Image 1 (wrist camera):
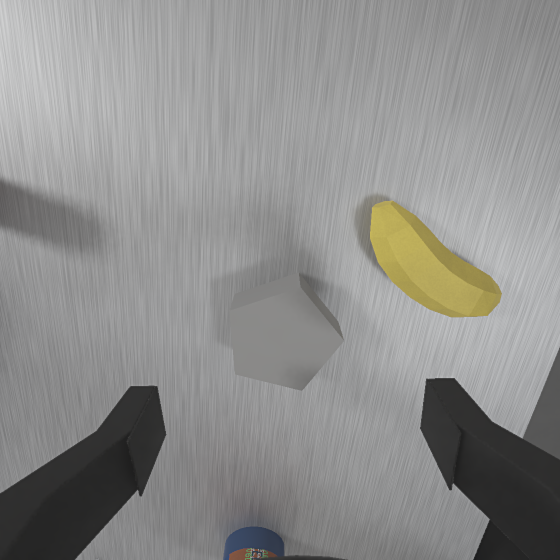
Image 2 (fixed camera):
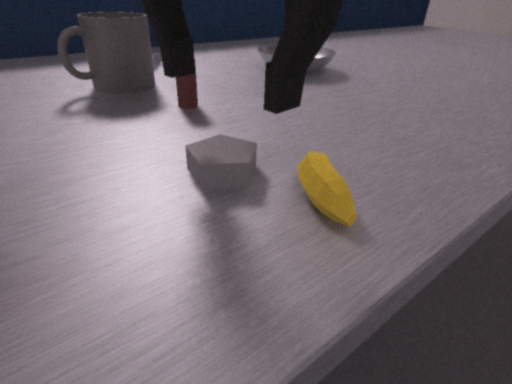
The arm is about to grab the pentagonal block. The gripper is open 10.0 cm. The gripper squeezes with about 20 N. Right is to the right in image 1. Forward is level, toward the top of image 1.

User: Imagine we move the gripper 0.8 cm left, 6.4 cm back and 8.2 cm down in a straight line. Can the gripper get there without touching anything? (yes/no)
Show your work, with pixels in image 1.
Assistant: Path of the gripper's tip: [291, 407] to [275, 401]
Height above the table: 7.0 cm to -1.2 cm
After 9.0 cm, a finger hits the table at [360, 384].
Answer: no
